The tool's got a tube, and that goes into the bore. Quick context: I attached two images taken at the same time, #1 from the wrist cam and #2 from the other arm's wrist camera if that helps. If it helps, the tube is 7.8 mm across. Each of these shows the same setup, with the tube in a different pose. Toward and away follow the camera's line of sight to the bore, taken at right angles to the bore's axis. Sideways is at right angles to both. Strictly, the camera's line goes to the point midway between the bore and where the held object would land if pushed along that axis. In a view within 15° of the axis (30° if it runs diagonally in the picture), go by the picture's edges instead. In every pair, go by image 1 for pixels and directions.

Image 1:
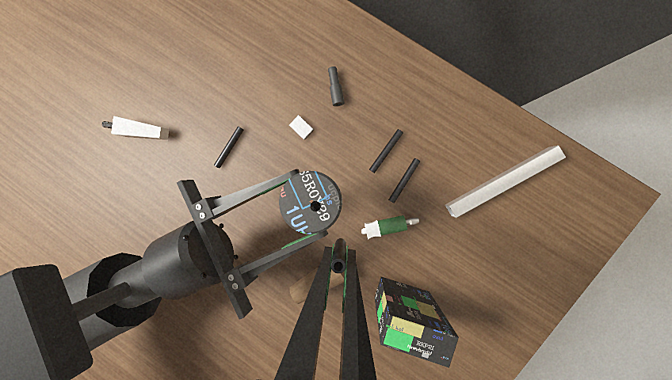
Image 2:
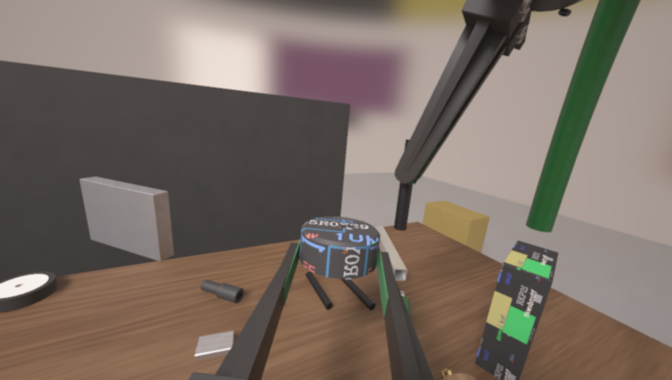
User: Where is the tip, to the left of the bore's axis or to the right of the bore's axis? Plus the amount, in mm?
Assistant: 18.7 mm right
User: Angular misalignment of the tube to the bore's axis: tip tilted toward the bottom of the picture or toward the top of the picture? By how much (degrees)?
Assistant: 0 degrees
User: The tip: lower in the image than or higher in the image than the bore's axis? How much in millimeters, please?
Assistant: 27.5 mm lower
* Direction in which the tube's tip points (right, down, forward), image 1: [0.04, 0.00, 1.00]

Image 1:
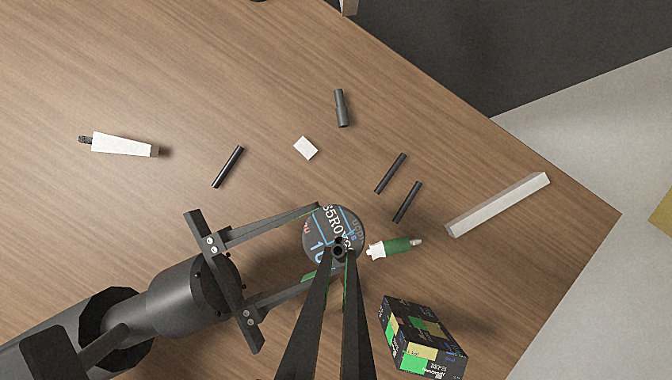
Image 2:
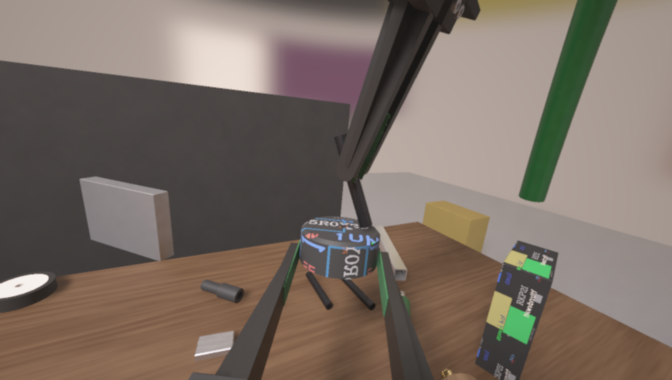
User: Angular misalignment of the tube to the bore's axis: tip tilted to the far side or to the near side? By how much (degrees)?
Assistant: 21 degrees to the far side
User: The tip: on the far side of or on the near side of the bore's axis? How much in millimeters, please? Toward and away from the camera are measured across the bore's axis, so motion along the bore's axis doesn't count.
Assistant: 10.7 mm to the far side
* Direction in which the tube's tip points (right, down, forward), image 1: [0.06, 0.32, 0.95]

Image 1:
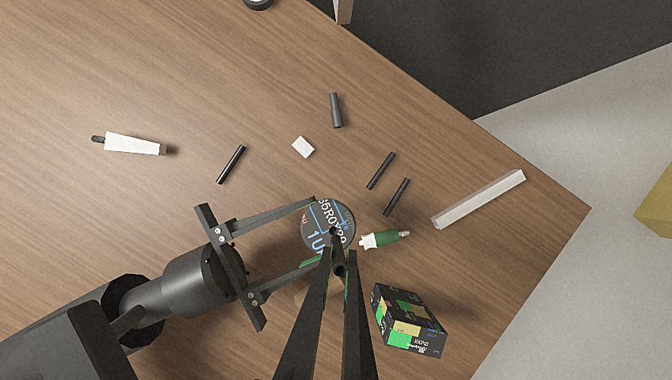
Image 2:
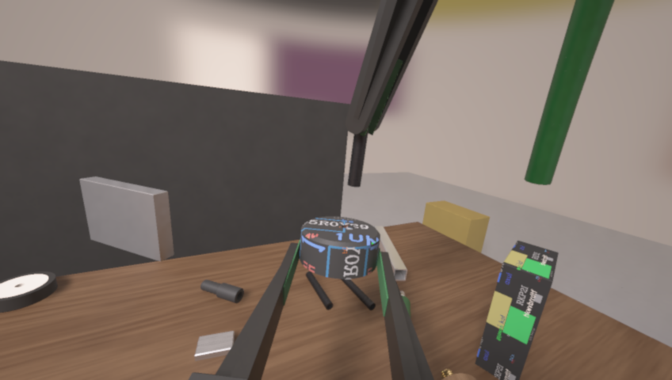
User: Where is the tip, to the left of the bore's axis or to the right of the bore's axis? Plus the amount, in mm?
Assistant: 0.7 mm left
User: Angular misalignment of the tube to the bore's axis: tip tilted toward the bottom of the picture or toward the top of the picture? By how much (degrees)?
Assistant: 3 degrees up
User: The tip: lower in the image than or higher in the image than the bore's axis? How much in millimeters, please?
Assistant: 1.4 mm lower
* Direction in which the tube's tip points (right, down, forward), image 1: [-0.05, -0.09, 1.00]

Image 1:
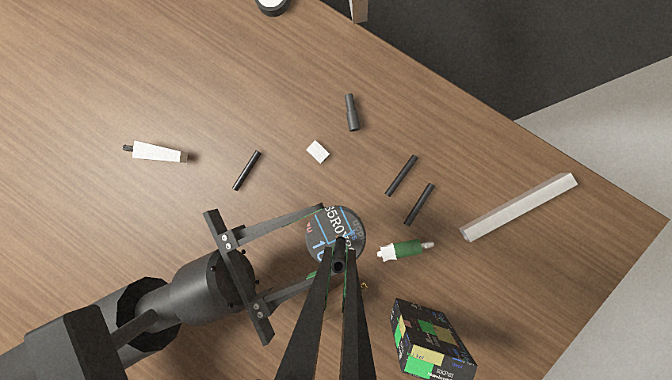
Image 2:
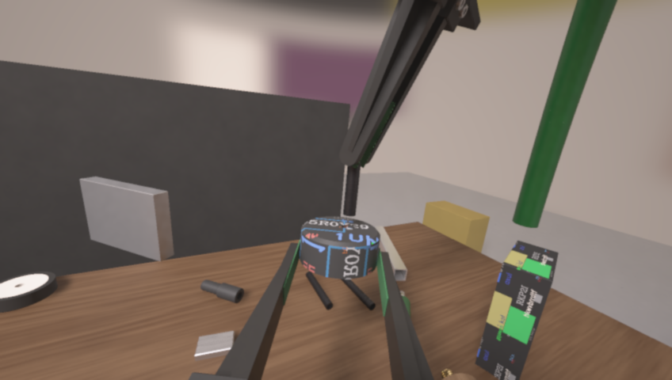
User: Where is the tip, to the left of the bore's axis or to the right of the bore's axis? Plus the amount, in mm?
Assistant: 0.0 mm
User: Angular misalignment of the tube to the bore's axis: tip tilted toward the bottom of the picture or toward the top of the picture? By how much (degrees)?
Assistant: 0 degrees
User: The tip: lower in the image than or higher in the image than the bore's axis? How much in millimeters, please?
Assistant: 0.0 mm
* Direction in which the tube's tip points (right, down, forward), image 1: [0.04, 0.00, 1.00]
